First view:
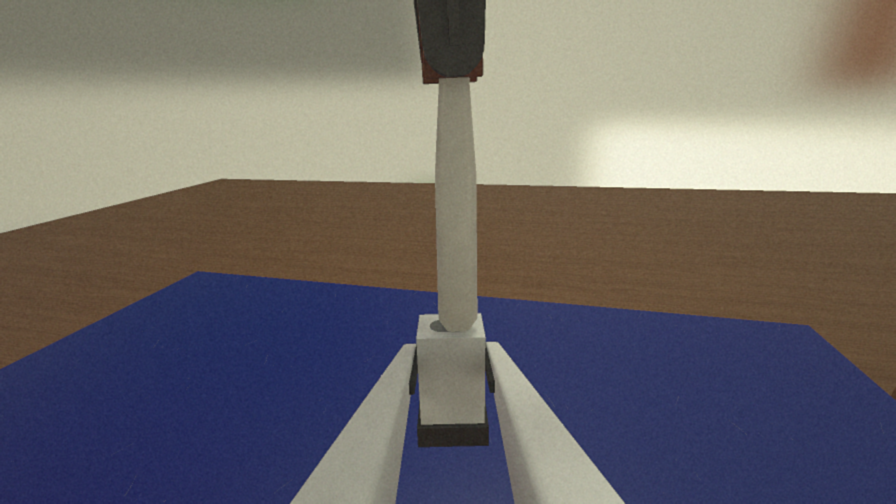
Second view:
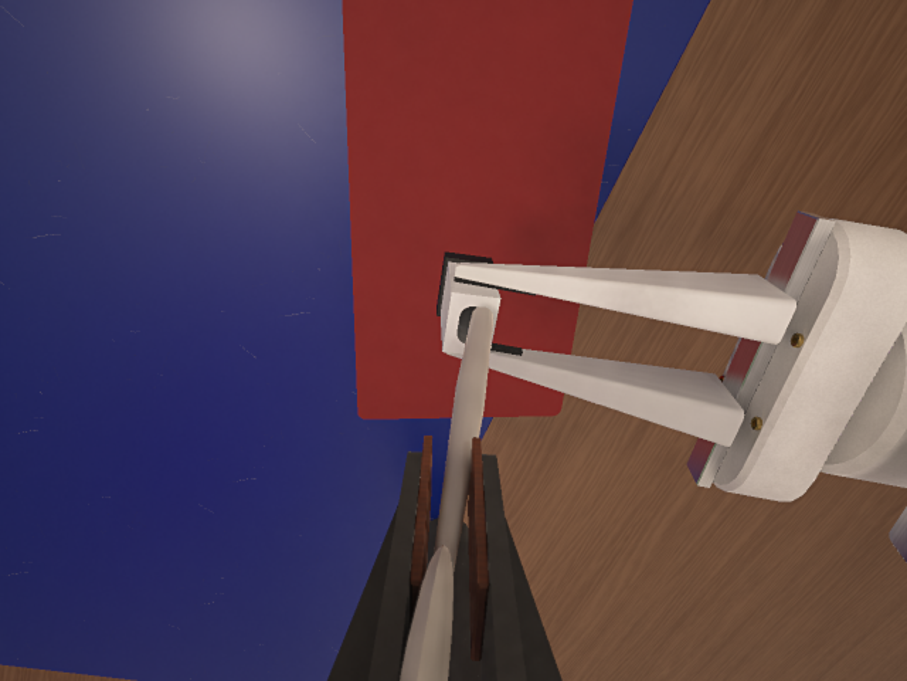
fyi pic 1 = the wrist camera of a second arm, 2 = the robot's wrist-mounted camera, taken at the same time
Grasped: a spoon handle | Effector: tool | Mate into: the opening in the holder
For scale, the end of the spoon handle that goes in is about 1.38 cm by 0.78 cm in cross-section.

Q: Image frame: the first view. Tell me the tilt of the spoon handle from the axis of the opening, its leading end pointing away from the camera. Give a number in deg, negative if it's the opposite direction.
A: -9
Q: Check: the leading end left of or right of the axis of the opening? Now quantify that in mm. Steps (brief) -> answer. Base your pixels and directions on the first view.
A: Leading end at [458, 329], opening at [450, 325]
Gap along the axis ≈ 0.5 mm
Pushed straight in, it lands at [458, 330]
Its miss has a component of 7.5 px right
Scale that way ≈ 2.79 px/mm
Offset = 7.5 / 2.79 = 2.7 mm
Final answer: Right, 2.7 mm
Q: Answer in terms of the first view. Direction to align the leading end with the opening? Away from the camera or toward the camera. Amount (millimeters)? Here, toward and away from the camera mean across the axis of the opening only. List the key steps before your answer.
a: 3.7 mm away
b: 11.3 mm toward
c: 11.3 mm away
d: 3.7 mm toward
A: The first view: leading end at [458, 329], opening at [450, 325]
The second view: leading end at [482, 320], opening at [470, 325]
Let g be the gap along the axis, d the offset away from the first view's camera, and s the offset to the right in the first view
s ≈ 2.7 mm
In the first view it looks -1.3 mm out along the axis: 0.88 g + 0.48 d - 0.01 s = -1.3
In the second view it looks 4.4 mm across the axis (right is positive): -0.94 d + 0.33 s = 4.4
Solving: g = 0.6 mm, d = -3.7 mm
Final answer: a
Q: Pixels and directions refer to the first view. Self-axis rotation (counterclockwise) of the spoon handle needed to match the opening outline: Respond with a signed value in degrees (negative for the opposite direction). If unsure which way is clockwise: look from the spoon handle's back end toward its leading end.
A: -5
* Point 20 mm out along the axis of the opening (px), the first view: [449, 274]
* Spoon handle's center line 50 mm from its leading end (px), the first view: [455, 185]
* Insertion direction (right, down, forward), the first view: [0.02, 0.95, 0.31]
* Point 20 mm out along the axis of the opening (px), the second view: [475, 350]
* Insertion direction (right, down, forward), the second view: [-0.04, -0.44, 0.90]
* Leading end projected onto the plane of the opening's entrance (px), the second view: [482, 320]
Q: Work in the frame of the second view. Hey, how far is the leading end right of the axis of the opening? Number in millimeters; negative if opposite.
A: +4.4
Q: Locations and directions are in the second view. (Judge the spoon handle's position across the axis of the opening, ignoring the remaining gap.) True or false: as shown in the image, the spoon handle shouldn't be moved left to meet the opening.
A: False
